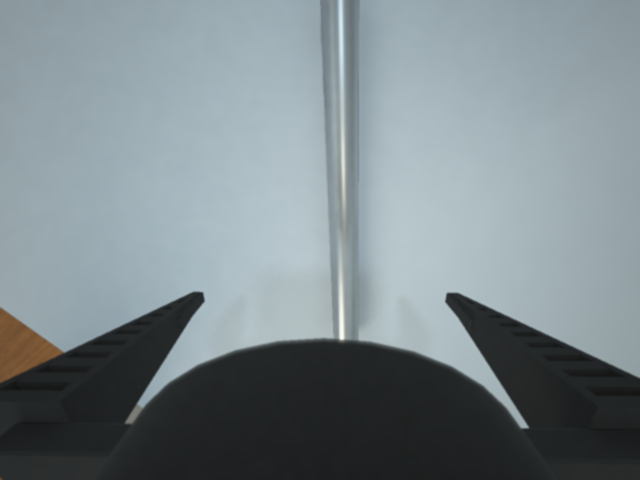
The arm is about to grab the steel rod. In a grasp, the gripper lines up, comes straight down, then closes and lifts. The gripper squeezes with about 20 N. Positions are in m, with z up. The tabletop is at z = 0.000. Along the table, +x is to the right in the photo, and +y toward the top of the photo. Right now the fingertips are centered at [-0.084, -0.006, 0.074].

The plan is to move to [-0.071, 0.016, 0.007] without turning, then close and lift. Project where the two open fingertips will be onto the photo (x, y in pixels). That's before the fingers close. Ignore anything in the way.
[265, 213] and [422, 212]

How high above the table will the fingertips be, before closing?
0.007 m

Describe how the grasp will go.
It's held firmly, and lifts cleanly.
